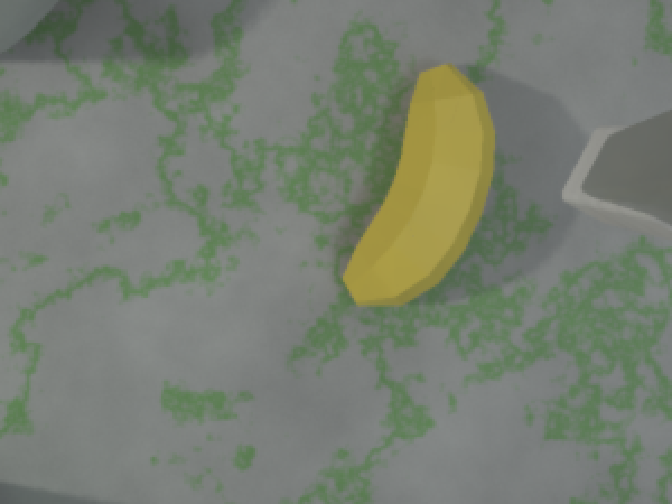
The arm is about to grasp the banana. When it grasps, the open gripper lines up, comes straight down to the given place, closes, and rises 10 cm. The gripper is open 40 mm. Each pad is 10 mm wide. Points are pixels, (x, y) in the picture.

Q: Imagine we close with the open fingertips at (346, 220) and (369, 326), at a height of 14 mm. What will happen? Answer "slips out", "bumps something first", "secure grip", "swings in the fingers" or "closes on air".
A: slips out
